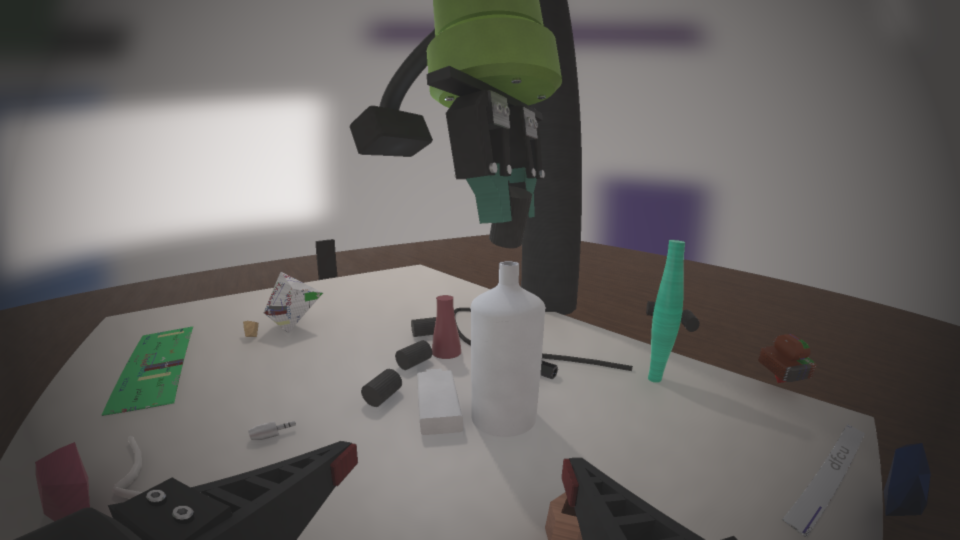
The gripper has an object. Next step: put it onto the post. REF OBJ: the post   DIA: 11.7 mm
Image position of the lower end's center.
x=505, y=240
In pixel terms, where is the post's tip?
x=509, y=263
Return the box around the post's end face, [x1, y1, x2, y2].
[499, 261, 519, 265]
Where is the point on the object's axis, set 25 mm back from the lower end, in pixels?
x=513, y=198
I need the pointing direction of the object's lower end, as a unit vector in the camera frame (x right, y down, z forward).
[-0.14, 0.84, 0.53]
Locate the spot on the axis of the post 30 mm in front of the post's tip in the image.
x=510, y=212
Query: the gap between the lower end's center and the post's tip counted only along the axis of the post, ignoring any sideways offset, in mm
15.1 mm
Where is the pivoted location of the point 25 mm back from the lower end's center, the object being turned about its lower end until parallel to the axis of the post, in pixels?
x=506, y=195
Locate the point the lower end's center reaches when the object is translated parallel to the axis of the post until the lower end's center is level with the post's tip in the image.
x=505, y=266
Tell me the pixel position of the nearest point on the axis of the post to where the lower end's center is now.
x=509, y=238
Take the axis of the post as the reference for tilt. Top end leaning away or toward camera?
toward
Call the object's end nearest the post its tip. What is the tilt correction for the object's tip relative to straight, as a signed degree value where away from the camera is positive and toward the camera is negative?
-18°
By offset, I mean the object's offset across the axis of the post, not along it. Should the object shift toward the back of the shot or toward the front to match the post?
Toward the back
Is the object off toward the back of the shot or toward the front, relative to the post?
Toward the front
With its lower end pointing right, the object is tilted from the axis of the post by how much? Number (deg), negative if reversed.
-9
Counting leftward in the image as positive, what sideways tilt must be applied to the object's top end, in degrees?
9°
